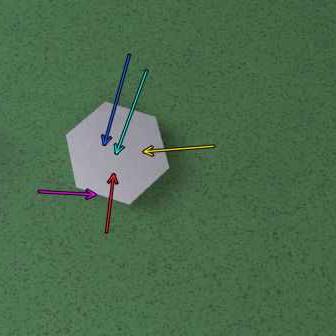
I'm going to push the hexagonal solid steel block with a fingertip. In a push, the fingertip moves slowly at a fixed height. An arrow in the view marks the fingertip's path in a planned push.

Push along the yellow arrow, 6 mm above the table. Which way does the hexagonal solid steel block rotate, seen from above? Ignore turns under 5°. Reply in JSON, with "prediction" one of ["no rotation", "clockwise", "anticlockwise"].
{"prediction": "no rotation"}
